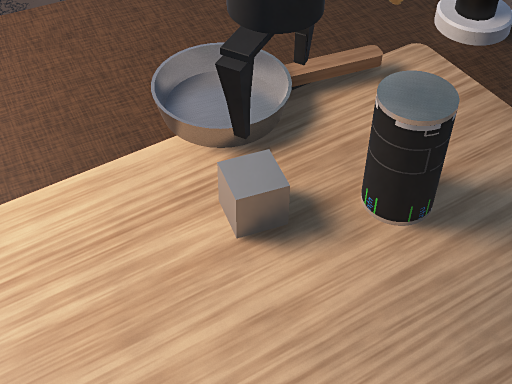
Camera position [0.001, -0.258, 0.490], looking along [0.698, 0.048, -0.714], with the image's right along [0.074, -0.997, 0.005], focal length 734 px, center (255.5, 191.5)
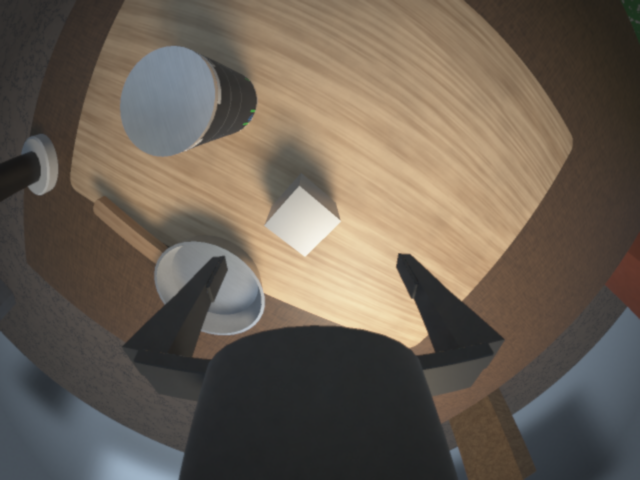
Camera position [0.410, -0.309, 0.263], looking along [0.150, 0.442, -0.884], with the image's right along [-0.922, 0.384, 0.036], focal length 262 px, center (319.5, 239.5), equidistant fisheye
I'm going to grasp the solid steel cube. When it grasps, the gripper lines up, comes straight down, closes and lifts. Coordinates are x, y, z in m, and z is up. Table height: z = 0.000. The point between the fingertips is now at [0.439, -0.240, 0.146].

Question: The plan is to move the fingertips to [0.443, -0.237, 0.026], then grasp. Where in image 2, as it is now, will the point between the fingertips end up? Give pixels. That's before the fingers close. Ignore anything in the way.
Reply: [308, 198]

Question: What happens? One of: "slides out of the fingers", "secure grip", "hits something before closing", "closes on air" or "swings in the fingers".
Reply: slides out of the fingers
